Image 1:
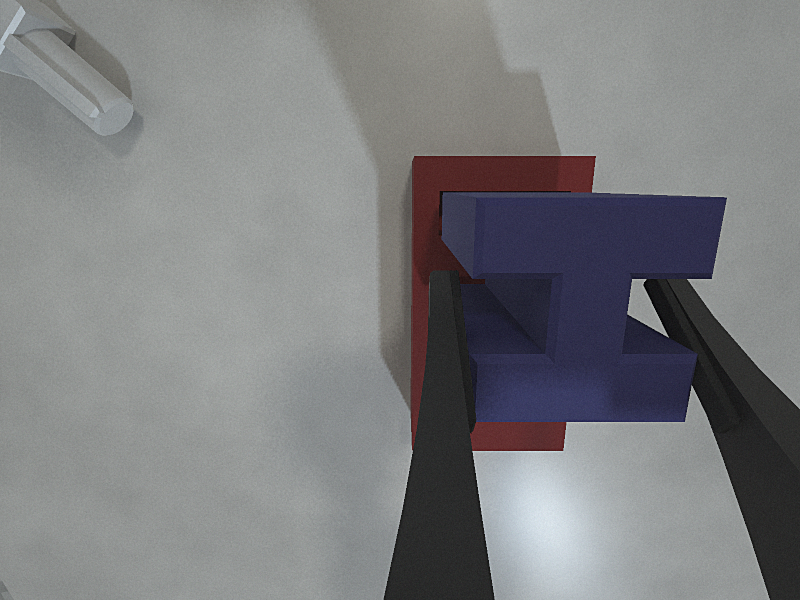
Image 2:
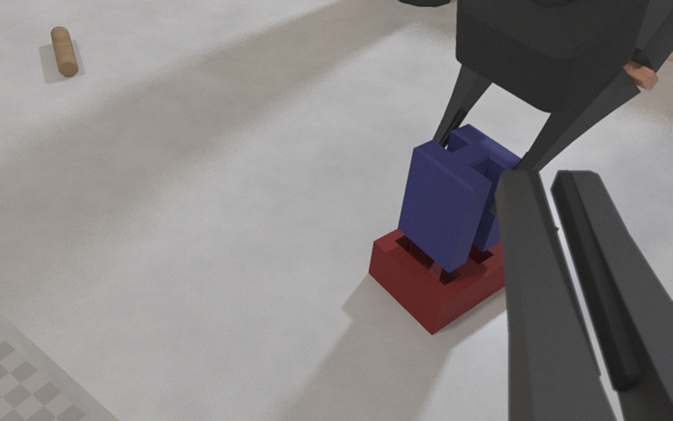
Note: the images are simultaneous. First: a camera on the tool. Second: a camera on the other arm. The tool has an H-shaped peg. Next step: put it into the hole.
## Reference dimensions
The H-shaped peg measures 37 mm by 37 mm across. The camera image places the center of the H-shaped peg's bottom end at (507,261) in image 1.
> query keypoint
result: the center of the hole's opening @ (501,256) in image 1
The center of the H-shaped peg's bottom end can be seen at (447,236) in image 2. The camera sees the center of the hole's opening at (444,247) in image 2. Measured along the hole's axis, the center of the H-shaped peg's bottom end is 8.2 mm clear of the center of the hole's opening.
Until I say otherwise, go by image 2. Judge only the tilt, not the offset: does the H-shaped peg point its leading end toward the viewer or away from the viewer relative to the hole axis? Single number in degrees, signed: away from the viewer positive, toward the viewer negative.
0

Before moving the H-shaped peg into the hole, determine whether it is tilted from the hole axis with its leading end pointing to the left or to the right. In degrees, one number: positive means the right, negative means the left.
0

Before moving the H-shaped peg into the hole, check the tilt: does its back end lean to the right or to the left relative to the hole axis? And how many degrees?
0 degrees
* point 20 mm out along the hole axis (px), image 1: (519,269)
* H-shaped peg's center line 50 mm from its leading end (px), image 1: (581,312)
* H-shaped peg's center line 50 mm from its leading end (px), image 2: (469,160)
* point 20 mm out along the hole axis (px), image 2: (452,220)
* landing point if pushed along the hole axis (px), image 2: (444,247)
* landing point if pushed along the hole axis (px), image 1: (501,256)

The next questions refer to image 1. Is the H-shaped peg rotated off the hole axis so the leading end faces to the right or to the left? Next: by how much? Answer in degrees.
0 degrees

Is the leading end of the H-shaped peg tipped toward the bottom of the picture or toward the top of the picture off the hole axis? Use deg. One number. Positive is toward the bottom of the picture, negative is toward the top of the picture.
0

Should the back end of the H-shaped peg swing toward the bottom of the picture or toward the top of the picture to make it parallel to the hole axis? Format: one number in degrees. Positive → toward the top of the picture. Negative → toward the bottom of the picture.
0
